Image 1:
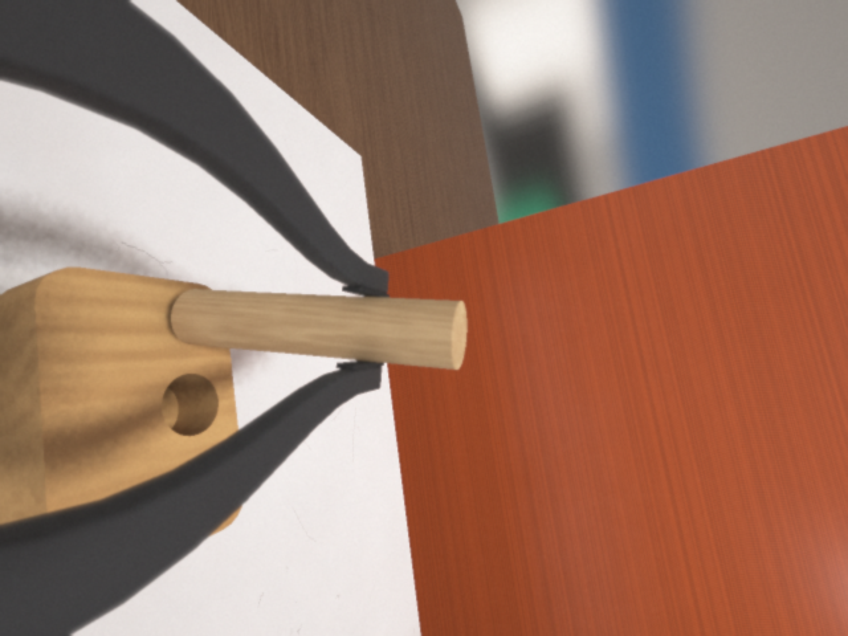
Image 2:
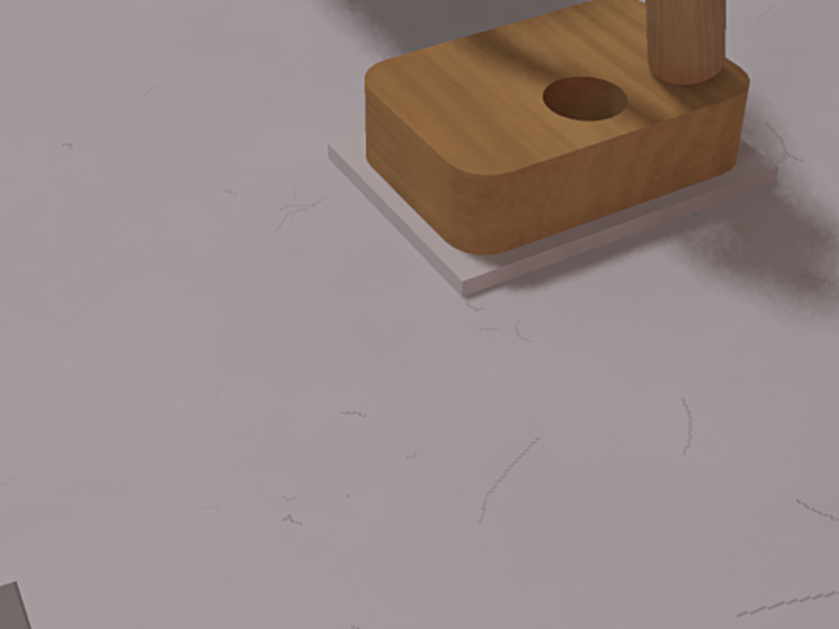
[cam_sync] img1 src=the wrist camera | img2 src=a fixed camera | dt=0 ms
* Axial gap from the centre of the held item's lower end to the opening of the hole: 4.0 mm
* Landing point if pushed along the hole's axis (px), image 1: (188, 318)
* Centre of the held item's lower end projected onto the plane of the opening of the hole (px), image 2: (684, 71)
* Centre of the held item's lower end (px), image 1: (195, 316)
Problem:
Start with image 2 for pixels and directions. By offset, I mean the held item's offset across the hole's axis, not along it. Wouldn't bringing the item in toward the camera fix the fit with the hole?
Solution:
Yes
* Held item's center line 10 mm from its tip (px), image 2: (685, 30)
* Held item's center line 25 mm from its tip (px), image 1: (251, 320)
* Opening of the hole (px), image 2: (584, 98)
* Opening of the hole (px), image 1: (192, 404)
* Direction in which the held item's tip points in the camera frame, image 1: [-0.96, -0.06, 0.29]
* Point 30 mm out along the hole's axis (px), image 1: (253, 394)
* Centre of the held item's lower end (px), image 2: (686, 58)
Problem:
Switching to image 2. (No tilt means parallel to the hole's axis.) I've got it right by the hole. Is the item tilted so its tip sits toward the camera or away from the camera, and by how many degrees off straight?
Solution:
Tip away from the camera, 13°
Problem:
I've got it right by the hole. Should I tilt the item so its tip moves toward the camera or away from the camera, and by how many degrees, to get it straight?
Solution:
Tip toward the camera, 13°
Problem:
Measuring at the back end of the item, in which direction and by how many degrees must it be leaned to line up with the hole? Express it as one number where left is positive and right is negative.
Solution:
-7°
